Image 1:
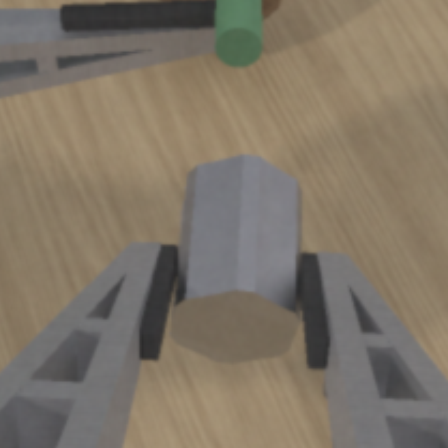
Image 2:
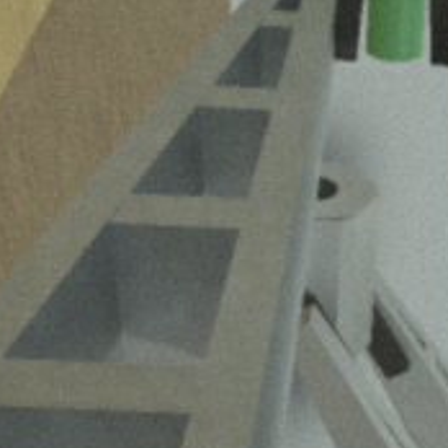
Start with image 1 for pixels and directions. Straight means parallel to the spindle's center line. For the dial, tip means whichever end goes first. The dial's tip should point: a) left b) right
a
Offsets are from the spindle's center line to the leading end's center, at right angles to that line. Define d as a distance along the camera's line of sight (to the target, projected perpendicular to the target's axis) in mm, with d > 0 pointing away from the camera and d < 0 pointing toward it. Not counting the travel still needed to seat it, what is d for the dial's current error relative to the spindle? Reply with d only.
9.7
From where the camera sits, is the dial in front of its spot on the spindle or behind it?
behind
